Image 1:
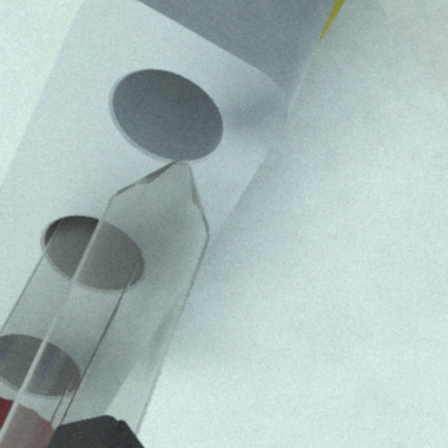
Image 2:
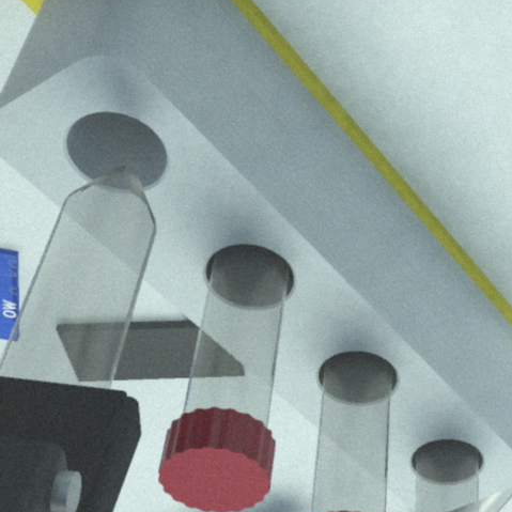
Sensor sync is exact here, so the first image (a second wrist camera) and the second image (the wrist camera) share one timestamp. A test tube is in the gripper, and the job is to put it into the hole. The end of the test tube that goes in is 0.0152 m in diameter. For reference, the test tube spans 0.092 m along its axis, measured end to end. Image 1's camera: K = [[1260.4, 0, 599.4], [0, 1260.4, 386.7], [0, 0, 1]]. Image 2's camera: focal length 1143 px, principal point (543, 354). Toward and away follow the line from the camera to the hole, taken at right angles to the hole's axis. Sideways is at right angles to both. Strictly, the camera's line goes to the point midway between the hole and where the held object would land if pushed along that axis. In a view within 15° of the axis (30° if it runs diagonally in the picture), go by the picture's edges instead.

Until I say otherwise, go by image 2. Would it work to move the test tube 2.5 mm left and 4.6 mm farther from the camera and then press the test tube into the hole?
Not yet. Swing the test tube's tail end 3° farther from the camera, pivoting on its leading end. Then make that move, and push it straight in.
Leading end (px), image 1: (180, 170)
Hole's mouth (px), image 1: (167, 118)
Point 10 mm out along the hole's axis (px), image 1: (147, 155)
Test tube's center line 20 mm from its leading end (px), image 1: (146, 252)
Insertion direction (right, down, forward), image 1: [0.07, -0.73, 0.68]
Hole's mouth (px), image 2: (116, 153)
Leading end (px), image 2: (125, 174)
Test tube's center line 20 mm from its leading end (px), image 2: (100, 246)
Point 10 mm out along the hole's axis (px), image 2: (105, 188)
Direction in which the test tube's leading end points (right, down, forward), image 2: [-0.06, -0.69, 0.72]
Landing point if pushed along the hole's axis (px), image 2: (136, 139)
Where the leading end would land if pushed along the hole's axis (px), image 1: (198, 133)
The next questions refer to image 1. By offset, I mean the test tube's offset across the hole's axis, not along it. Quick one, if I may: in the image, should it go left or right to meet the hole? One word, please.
left
